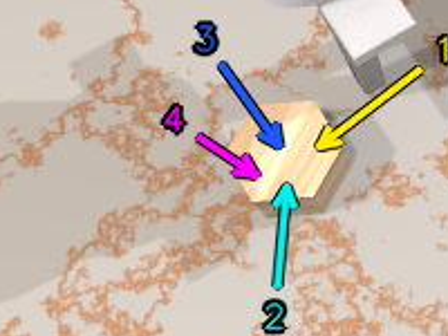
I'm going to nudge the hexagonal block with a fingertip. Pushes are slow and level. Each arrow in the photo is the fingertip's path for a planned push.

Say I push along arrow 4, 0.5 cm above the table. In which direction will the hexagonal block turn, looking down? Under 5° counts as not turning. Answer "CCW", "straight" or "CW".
CCW
